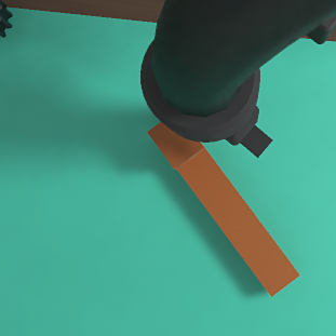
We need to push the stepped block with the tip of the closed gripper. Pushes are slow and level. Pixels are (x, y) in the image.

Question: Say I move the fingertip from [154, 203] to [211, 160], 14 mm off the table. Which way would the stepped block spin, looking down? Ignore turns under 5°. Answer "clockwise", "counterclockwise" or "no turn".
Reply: clockwise
